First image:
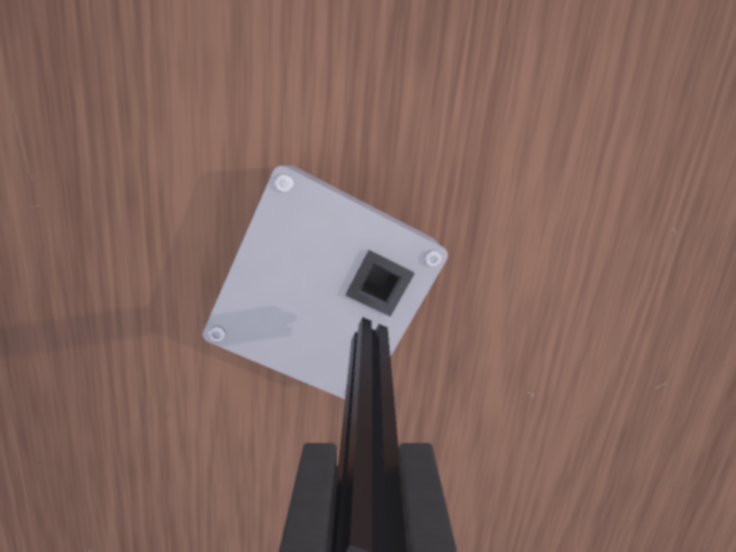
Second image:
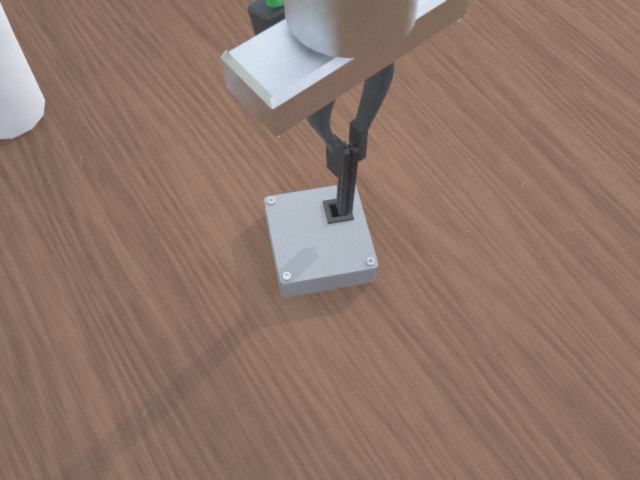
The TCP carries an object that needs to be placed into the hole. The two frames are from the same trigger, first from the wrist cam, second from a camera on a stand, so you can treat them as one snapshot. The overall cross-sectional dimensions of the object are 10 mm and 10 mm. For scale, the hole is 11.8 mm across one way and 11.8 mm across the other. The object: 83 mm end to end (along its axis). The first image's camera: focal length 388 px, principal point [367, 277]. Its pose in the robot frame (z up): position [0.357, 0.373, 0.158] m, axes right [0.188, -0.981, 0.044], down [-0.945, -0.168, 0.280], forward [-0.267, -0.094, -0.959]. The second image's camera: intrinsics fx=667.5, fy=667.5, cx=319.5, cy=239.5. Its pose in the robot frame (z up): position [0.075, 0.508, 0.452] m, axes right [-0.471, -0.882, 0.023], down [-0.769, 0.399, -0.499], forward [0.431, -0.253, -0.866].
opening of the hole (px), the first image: [380, 284]
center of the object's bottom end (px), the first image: [369, 333]
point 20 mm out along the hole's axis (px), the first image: [384, 301]
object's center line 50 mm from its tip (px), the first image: [368, 430]
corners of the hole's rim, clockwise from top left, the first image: [373, 265], [399, 278], [386, 303], [360, 291]
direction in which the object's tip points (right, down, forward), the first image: [0.01, -0.32, 0.95]
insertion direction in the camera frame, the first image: [-0.04, -0.28, 0.96]
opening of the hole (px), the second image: [338, 209]
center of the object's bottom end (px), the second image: [344, 208]
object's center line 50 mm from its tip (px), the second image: [347, 173]
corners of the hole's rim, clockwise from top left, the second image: [329, 204], [343, 202], [347, 214], [332, 216]
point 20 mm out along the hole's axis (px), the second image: [339, 195]
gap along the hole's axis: 0.0205 m
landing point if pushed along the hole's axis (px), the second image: [342, 222]
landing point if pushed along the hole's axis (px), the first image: [367, 312]
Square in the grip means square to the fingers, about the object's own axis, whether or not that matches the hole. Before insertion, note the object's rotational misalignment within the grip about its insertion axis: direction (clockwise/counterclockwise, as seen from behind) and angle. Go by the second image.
Clockwise, 24.2°
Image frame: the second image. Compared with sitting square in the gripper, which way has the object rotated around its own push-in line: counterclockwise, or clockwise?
It has rotated clockwise, by 24.2 degrees.
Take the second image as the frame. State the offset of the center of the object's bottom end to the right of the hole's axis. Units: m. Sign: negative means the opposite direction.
0.0045
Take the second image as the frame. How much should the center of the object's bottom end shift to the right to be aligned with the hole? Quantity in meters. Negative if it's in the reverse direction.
-0.0045
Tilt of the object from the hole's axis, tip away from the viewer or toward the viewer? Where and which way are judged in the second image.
away
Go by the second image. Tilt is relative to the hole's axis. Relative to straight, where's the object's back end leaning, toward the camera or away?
It's leaning toward the camera.
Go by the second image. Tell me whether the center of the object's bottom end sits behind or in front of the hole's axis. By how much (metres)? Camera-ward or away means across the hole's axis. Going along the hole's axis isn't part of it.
in front, 0.0121 m
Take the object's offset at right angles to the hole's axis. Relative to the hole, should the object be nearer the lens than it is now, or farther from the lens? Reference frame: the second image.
Farther
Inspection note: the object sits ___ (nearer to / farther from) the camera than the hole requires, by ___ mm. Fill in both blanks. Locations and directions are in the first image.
Farther from, 10.7 mm
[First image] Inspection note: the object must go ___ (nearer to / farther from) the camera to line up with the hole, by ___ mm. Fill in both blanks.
Nearer to, 10.7 mm
